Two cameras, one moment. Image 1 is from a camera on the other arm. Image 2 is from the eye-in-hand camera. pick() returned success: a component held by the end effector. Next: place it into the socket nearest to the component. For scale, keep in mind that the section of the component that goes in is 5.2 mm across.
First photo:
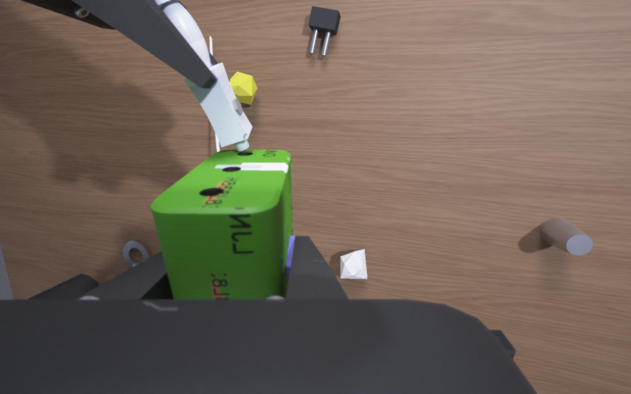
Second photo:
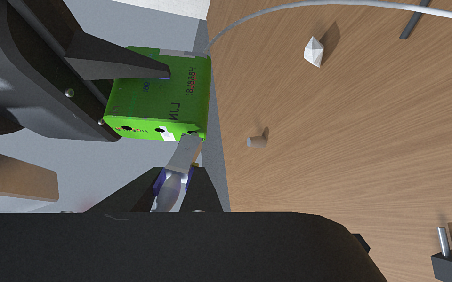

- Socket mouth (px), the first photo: [245, 153]
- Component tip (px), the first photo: [243, 148]
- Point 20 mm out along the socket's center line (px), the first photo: [239, 99]
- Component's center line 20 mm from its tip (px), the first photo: [218, 98]
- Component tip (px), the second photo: [195, 135]
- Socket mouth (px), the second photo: [192, 132]
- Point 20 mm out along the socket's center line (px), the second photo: [188, 164]
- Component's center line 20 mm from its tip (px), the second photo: [183, 161]
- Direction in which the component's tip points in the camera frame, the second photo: [0.22, -0.73, 0.64]
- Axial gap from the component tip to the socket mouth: 1.8 mm
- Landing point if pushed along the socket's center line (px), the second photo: [195, 132]
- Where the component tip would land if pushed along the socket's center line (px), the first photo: [243, 152]
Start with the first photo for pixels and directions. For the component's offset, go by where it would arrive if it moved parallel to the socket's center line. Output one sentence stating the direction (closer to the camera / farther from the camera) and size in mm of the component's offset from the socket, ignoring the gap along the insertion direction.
The component is 2.2 mm farther from the camera.
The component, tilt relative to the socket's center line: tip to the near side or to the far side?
Far side
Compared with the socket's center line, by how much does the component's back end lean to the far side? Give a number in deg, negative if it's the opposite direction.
-8
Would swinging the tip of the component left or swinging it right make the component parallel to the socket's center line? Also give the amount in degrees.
20° left
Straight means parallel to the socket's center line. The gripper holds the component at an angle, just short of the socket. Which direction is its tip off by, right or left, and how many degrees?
Right, 20 degrees
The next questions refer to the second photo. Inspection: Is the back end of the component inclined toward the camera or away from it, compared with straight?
The back end is inclined 17° toward the camera.
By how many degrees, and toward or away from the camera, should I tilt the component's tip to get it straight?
17 degrees, toward the camera.
